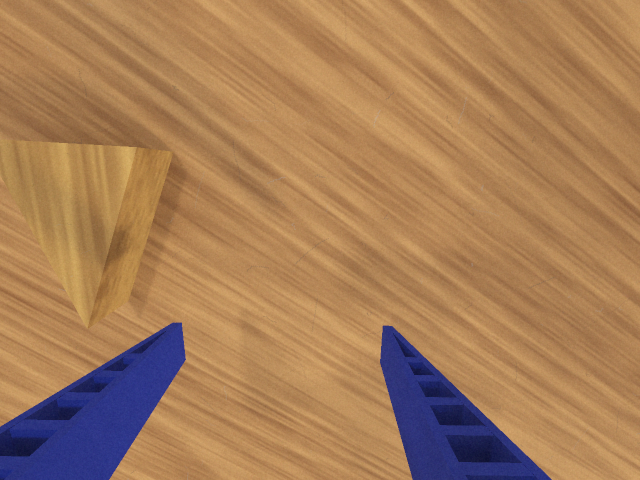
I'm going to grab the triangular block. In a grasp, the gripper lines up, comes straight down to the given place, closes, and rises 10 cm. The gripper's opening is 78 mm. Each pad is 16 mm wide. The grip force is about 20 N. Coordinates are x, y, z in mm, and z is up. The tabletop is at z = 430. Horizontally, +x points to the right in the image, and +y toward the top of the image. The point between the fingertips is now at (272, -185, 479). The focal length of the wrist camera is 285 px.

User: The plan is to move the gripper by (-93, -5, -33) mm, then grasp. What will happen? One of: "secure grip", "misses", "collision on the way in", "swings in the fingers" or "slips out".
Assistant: secure grip

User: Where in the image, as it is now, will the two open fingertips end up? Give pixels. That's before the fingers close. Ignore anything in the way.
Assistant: (32, 312) and (185, 315)

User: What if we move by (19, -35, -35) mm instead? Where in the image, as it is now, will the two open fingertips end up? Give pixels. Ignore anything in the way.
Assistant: (256, 359) and (399, 361)

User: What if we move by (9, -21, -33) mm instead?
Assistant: (234, 340) and (383, 342)

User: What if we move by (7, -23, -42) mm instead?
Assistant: (236, 334) and (377, 336)

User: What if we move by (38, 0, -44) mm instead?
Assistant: (290, 294) and (434, 296)
